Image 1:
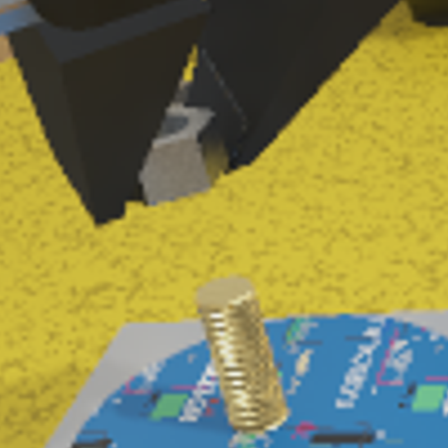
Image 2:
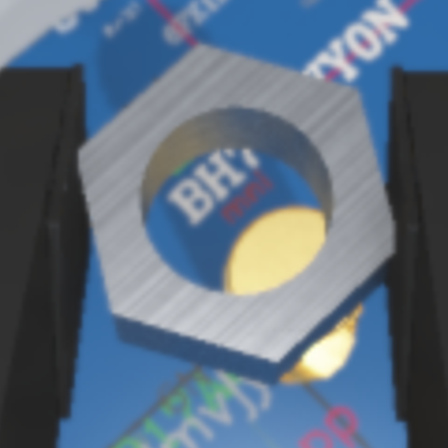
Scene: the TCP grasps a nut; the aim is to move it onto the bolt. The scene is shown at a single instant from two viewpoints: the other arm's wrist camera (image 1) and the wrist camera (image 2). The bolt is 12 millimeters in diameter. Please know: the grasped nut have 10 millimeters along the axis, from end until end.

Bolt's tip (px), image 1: [223, 290]
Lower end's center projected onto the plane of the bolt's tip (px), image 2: [239, 289]
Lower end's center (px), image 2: [235, 235]
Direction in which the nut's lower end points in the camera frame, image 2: [-0.01, 0.33, 0.94]
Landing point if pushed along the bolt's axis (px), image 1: [205, 302]
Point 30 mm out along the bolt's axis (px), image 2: [303, 205]
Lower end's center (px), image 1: [170, 182]
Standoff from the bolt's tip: 25 mm
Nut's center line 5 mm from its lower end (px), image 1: [162, 155]

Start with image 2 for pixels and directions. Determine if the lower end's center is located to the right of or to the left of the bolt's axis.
Left

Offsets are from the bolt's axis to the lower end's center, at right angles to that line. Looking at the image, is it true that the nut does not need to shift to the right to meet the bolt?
No
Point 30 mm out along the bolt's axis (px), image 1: [182, 145]

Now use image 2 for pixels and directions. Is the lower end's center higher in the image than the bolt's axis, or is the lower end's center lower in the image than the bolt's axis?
Lower

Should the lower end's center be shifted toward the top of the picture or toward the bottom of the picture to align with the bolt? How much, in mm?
1 mm up
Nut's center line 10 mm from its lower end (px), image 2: [236, 200]
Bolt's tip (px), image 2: [297, 275]
